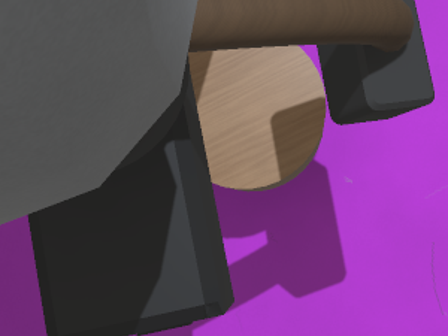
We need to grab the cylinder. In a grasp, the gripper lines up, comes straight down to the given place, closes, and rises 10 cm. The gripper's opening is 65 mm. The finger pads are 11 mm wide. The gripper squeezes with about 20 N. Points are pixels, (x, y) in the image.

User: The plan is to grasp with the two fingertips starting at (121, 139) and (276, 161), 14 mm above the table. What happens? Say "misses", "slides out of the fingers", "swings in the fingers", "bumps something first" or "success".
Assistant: bumps something first
